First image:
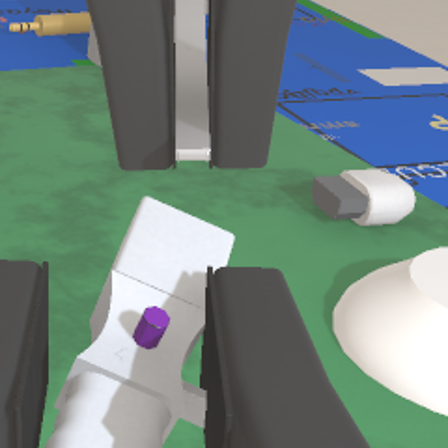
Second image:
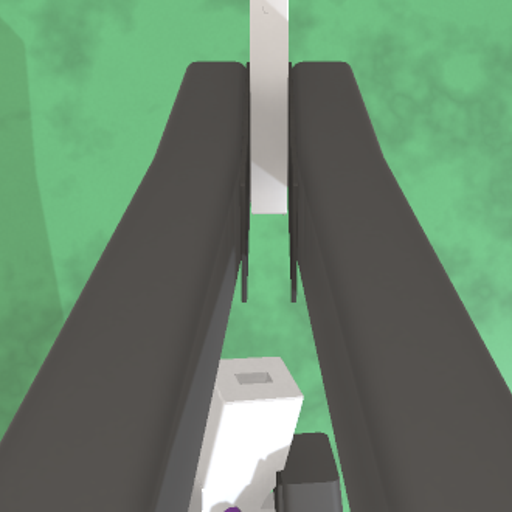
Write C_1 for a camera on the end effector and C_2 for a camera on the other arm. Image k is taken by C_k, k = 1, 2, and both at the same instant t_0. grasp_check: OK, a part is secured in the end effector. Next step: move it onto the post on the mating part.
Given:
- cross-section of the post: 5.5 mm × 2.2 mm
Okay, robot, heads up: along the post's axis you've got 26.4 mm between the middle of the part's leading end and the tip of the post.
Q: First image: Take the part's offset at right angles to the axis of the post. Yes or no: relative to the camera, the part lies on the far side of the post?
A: No

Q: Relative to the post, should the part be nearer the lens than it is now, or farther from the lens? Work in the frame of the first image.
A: Farther

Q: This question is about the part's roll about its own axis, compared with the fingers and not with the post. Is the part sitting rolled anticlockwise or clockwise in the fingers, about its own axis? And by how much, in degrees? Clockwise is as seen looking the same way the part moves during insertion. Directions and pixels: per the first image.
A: 18° clockwise

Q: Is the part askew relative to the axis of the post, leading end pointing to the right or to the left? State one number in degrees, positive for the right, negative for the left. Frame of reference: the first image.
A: 13

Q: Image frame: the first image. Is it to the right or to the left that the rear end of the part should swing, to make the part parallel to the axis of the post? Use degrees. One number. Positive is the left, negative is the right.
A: -13

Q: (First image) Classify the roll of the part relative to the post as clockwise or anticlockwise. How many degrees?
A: 21° clockwise

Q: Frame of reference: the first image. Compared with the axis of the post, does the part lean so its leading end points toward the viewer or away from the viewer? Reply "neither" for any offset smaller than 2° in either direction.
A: neither

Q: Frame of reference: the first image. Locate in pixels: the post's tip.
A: x=192, y=156

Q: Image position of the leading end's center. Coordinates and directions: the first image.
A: x=177, y=240

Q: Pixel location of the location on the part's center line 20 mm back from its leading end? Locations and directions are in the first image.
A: x=142, y=338

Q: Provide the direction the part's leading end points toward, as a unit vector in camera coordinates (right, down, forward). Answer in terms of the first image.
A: [0.26, -0.64, 0.73]

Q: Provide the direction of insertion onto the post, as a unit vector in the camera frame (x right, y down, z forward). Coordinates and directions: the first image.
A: [0.04, -0.66, 0.75]

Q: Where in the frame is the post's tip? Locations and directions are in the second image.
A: x=269, y=212

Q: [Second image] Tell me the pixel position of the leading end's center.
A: x=253, y=378

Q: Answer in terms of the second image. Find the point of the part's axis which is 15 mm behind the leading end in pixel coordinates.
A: x=234, y=455

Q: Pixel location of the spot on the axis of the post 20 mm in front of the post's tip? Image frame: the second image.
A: x=269, y=324

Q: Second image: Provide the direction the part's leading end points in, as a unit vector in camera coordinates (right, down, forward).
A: [0.22, -0.93, -0.29]

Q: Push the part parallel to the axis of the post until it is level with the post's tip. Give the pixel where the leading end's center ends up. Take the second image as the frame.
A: x=252, y=228

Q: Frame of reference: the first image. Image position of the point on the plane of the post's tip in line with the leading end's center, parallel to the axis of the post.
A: x=177, y=131
